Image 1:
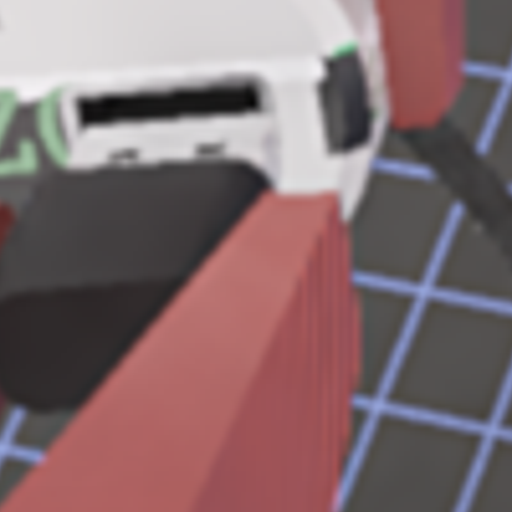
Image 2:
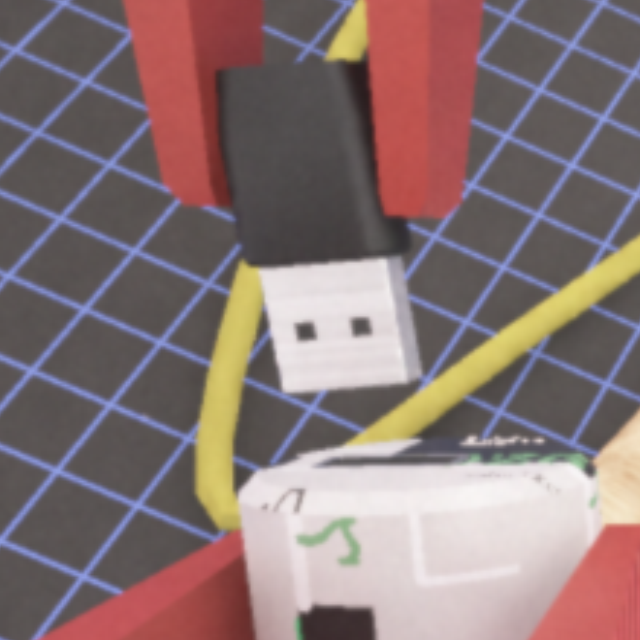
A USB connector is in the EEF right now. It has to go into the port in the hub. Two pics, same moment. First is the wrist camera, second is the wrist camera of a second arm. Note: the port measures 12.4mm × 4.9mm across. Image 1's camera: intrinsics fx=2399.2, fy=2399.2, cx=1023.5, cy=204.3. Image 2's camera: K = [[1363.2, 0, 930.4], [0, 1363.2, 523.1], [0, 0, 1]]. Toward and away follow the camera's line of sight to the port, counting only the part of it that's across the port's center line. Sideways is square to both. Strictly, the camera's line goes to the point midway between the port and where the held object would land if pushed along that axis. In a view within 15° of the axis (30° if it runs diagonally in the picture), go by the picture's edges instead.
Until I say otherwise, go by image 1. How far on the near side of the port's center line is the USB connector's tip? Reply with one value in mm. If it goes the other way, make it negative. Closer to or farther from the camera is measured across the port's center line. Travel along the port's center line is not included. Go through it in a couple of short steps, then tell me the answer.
Image 1: tip at (185, 152), port at (171, 122)
Image 2: tip at (354, 385), port at (391, 461)
Let g be the gap along the axis, d the offset away from image 1's camera, and s the offset to the right in image 1
s ≈ 1.7 mm
In image 1 it looks 1.4 mm out along the axis: 0.43 g + 0.9 d - 0.01 s = 1.4
In image 2 it looks 7.6 mm out along the axis: 0.99 g + 0.09 d + 0.13 s = 7.6
Solving: g = 7.6 mm, d = -2.1 mm
Final answer: 2.1
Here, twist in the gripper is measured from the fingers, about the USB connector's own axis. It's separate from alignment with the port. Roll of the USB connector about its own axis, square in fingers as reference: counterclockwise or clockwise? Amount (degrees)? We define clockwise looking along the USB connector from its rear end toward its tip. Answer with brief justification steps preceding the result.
Across its tip, its midline runs from (89, 160) to (279, 144)
Square in the fingers, that would run from (89, 159) to (279, 145)
So it's rolled about 0°
Final answer: 0°
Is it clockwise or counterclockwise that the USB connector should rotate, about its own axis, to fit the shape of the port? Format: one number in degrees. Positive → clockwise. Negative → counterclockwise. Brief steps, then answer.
Across its tip, its midline runs from (89, 160) to (279, 144)
Matched to the port, that would run from (89, 161) to (279, 143)
So it's rolled about 1° clockwise
Final answer: -1
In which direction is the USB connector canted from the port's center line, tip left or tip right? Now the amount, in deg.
Left, 3°
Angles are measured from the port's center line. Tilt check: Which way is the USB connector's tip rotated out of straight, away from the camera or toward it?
The tip is rotated 4° away from the camera.
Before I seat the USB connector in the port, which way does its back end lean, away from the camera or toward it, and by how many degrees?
Toward the camera, by 4 degrees.
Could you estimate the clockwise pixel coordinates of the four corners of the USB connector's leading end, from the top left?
(83, 127), (274, 112), (284, 176), (95, 191)
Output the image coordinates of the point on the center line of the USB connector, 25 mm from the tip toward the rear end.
(124, 311)
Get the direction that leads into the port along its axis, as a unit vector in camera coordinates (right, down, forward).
[-0.11, -0.41, 0.91]
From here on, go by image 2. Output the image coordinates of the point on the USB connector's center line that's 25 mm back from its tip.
(303, 118)
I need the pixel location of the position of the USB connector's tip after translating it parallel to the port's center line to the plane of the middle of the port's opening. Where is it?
(362, 463)
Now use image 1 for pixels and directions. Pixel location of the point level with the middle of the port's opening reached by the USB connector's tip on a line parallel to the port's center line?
(208, 109)
